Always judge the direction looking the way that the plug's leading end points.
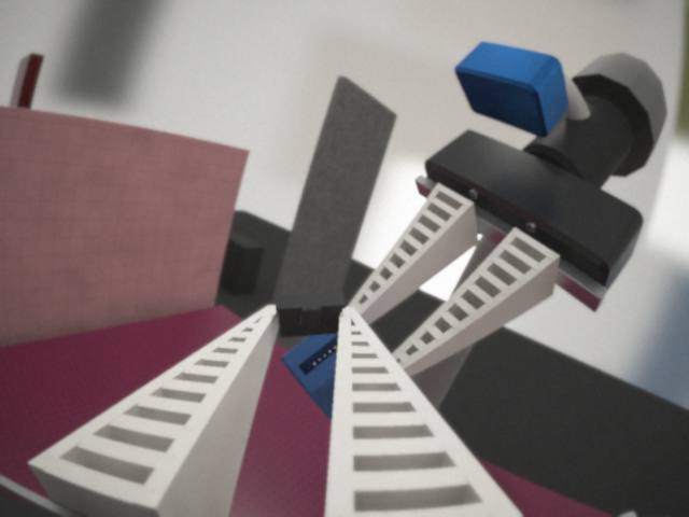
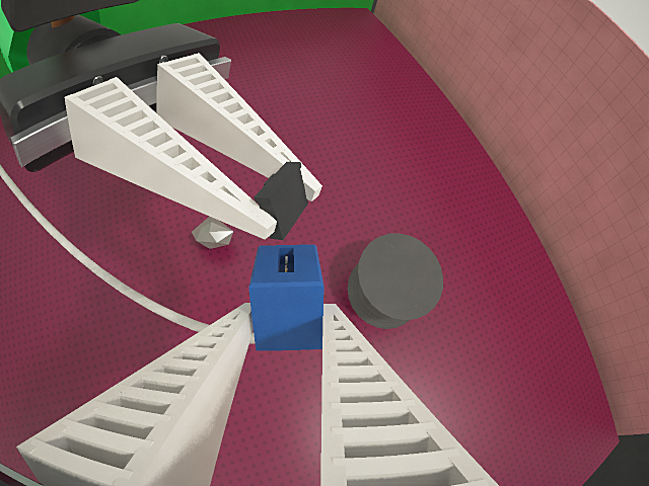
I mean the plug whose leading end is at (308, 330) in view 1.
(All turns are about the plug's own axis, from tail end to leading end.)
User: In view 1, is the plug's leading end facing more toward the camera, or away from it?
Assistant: Away
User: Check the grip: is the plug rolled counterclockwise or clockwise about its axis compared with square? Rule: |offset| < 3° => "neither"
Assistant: Counterclockwise
